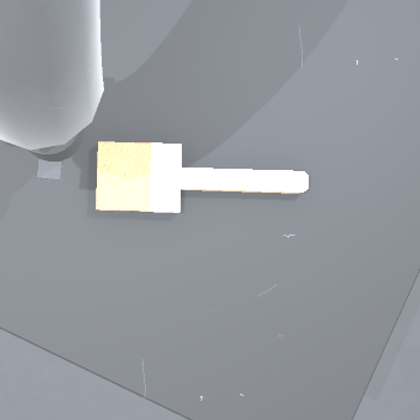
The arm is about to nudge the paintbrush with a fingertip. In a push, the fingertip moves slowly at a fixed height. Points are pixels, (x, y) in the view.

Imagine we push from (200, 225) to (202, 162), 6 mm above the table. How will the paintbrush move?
It slides, and turns counterclockwise by about 25° (seen from above).
